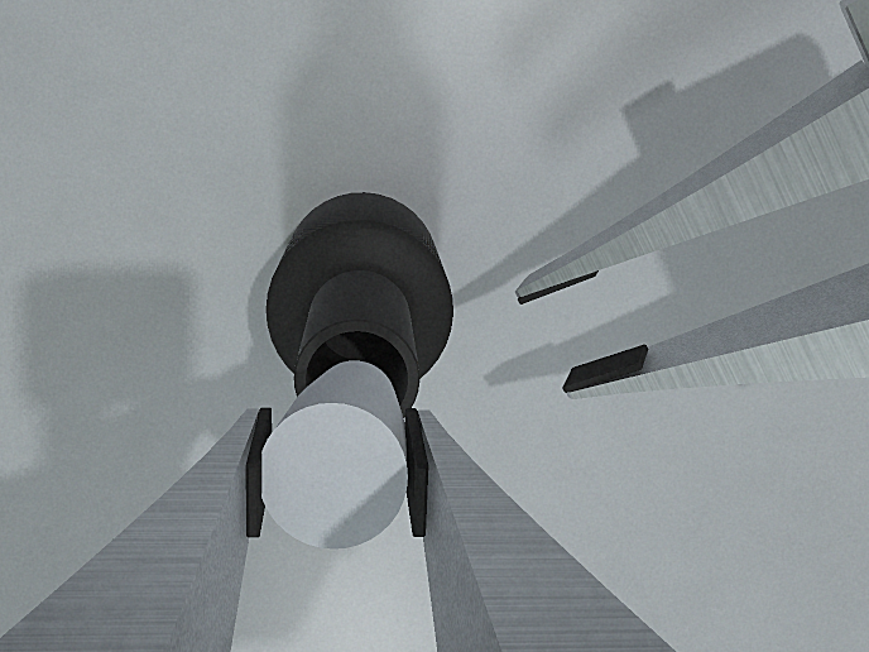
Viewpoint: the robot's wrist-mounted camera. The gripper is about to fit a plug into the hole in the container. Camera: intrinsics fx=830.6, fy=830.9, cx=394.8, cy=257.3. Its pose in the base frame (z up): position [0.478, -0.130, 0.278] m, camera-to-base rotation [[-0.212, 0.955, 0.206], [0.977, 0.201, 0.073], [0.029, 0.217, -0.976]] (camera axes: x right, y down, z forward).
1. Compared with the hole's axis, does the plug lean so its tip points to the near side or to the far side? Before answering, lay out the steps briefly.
If it were straight, the plug would be seen about 22° from end-on
It's seen about 15° from end-on
Its rear end leans 22 - 15 = 7° to the near side, so its tip points to the far side
So: Far side
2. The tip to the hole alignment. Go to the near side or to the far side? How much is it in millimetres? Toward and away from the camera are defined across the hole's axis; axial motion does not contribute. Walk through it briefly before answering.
Tip at [354, 400], hole at [356, 380]
Gap along the axis ≈ 9.3 mm
Pushed straight in, it lands at [355, 384]
Its miss has a component of 4.3 px to the far side
Scale that way ≈ 4.34 px/mm
Offset = 4.3 / 4.34 = 1.0 mm
So: Near side, 1.0 mm
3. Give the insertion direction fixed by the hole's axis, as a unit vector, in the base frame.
[0.00, 0.00, -1.00]
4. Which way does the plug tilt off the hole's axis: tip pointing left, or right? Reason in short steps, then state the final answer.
Tip at [354, 400]
30 mm back along its center line: [341, 446]
If it were straight, that would be at [351, 468]
The difference has a component of 11.0 px left
At about 5.84 px/mm, that's 11.0 / 5.84 = 1.9 mm
Its rear end leans asin(1.9 / 30) = 4° that way, so its tip points right
So: Right
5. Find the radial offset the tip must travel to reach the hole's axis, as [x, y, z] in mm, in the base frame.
[-1.0, 0.1, 0.0]
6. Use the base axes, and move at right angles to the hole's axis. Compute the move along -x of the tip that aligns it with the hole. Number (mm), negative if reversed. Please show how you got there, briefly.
Move right ≈ 0.3 mm, along [-0.16, 0.99, 0.00]
Move to the far side ≈ -1.0 mm, along [0.99, 0.16, 0.00]
x: 0.3 × -0.16 + -1.0 × 0.99 = -1.0 mm
So: 1.0
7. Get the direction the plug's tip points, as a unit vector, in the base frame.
[0.11, 0.08, -0.99]
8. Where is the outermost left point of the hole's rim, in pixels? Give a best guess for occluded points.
[305, 378]
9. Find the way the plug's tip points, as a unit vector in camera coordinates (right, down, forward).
[0.03, -0.09, 1.00]
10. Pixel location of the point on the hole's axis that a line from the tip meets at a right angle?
[356, 396]
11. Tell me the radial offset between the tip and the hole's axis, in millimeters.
1.0 mm
